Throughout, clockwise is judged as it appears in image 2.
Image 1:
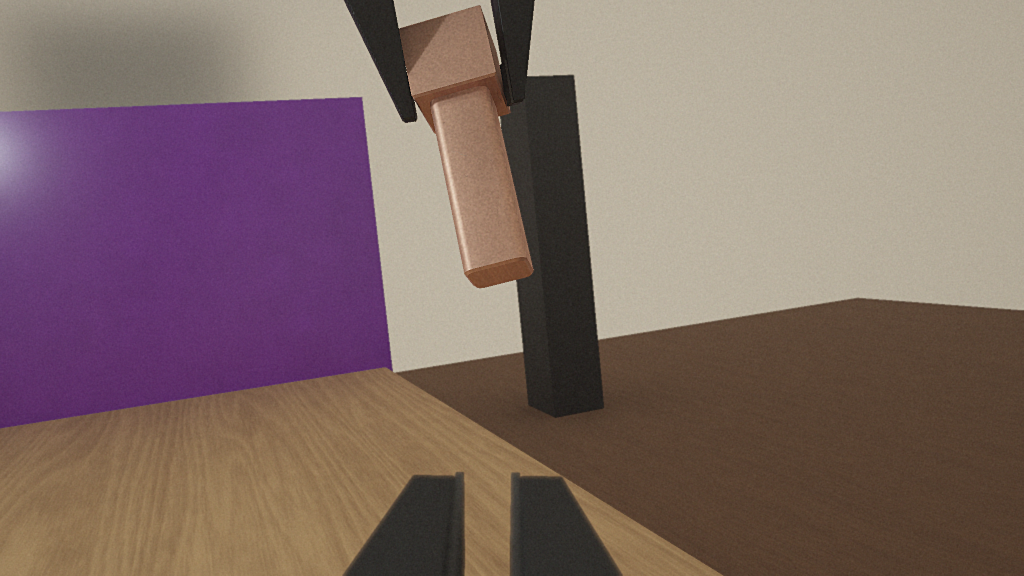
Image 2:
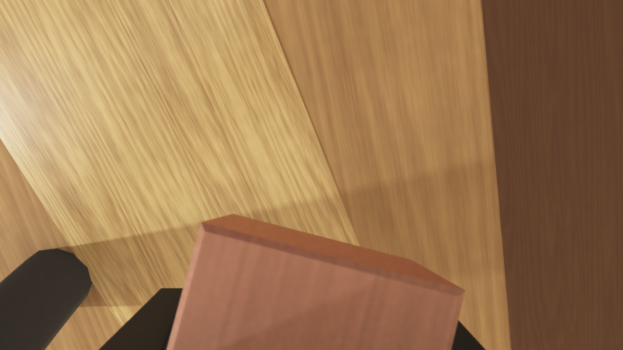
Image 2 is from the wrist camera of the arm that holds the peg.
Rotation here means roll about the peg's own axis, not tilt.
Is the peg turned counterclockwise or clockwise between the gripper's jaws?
clockwise

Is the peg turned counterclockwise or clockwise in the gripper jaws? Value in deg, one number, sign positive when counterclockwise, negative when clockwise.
-14
